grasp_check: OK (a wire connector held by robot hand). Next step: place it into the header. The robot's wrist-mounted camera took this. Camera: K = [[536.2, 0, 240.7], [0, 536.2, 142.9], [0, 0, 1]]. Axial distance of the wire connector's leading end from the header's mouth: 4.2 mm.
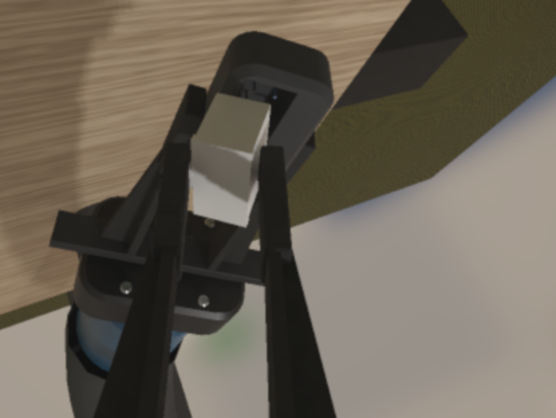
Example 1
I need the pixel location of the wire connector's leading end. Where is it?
(241, 135)
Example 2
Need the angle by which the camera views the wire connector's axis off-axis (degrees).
46
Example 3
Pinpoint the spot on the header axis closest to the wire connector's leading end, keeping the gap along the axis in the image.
(252, 130)
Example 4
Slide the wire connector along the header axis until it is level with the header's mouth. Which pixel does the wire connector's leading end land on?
(241, 124)
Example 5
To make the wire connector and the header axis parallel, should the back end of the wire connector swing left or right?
Right
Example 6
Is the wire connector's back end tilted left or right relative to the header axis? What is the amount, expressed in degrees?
15 degrees left
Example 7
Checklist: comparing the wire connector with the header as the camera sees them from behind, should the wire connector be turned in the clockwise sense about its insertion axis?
Yes
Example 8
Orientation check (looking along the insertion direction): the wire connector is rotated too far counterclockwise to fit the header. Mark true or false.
True
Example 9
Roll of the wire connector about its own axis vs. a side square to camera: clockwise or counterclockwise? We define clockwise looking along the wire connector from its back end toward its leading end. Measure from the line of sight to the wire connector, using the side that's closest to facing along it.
Counterclockwise
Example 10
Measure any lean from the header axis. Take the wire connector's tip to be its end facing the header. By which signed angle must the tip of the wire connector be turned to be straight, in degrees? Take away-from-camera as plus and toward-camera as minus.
-5°
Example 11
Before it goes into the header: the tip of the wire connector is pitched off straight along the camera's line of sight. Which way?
Away from the lens
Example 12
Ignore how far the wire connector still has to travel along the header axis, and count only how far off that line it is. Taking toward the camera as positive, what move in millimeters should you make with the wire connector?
1.8 mm
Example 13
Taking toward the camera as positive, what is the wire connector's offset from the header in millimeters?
-1.8 mm
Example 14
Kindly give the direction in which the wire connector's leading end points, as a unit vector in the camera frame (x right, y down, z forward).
[0.28, -0.67, 0.69]
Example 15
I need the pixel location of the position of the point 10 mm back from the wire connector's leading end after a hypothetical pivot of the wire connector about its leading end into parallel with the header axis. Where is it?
(241, 163)
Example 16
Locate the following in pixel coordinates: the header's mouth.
(252, 119)
